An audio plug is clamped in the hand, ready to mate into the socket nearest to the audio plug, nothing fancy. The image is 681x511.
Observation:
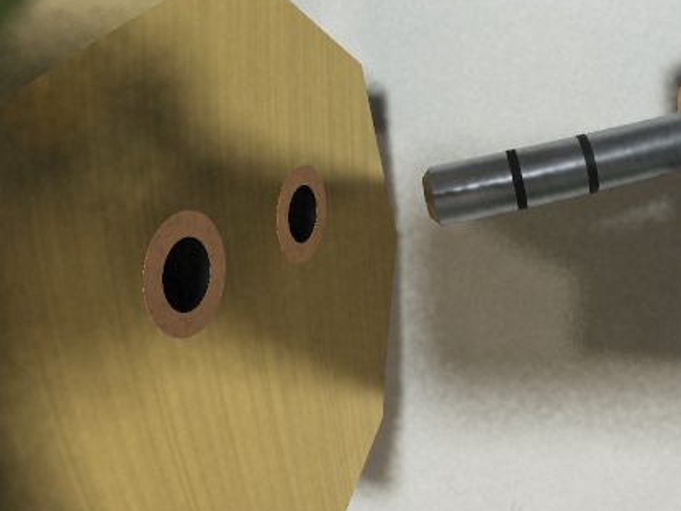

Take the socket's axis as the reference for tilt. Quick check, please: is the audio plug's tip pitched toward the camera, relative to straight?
Yes
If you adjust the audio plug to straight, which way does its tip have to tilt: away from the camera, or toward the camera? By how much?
Away from the camera, 12 degrees
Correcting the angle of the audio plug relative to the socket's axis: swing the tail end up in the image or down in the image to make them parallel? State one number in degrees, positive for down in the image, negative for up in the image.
15
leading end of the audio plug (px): (427, 197)
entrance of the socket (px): (302, 214)
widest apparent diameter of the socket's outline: 58 px
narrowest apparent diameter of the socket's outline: 29 px
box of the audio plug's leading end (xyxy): [422, 177, 431, 218]
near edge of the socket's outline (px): (288, 212)
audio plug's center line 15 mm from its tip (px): (567, 168)
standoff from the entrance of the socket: 14.4 mm
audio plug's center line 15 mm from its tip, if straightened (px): (571, 205)
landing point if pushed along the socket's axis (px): (306, 187)
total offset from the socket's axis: 3.1 mm
